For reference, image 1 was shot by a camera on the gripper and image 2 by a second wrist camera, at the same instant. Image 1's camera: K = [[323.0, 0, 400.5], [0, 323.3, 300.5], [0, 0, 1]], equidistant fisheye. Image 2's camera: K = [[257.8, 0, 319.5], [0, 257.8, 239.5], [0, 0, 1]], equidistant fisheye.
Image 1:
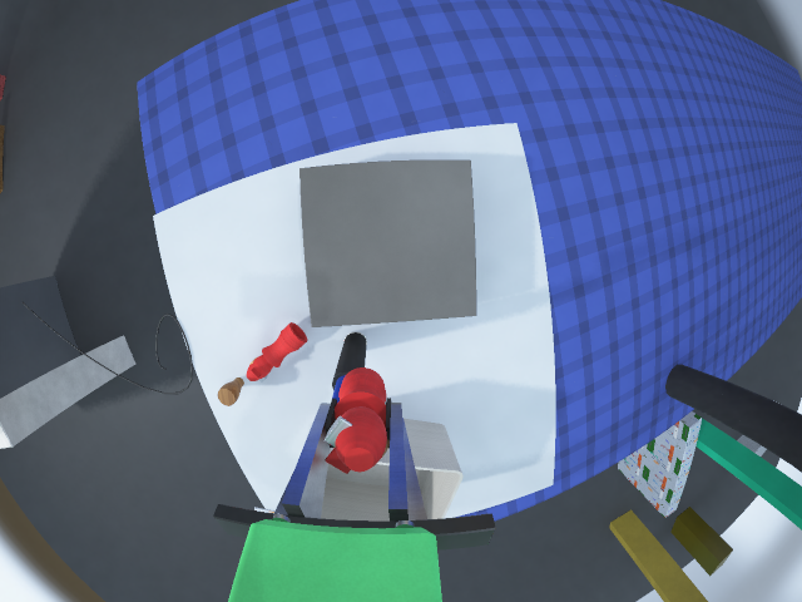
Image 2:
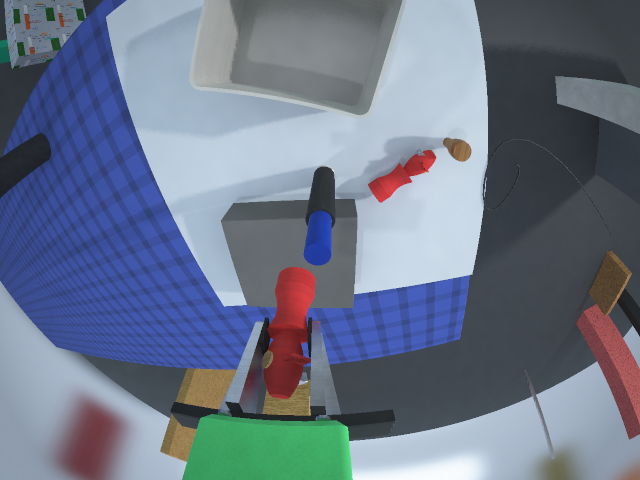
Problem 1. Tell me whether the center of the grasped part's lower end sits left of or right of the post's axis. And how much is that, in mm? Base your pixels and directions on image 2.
10.2 mm left
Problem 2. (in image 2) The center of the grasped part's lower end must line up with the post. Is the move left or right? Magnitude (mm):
10.2 mm right
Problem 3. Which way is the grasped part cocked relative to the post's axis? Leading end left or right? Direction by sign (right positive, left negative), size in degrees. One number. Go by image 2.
0
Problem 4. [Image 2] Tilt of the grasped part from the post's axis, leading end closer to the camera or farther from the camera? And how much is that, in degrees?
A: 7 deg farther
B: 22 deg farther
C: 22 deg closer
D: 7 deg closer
D
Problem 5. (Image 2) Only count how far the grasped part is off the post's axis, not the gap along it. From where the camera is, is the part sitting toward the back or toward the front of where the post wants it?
back
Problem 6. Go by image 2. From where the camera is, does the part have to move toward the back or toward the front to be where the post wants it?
front
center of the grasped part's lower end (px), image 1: (363, 388)
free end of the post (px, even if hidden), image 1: (342, 415)
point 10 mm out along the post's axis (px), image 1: (340, 425)
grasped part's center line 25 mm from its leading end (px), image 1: (362, 406)
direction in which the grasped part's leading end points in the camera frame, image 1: [-0.09, -0.06, 0.99]
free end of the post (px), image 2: (317, 254)
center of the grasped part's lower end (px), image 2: (296, 279)
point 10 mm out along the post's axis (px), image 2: (316, 266)
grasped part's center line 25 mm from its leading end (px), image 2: (291, 313)
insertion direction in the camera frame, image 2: [0.04, -0.57, 0.82]
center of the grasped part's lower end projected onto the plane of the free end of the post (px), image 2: (297, 277)
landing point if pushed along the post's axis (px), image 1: (363, 386)
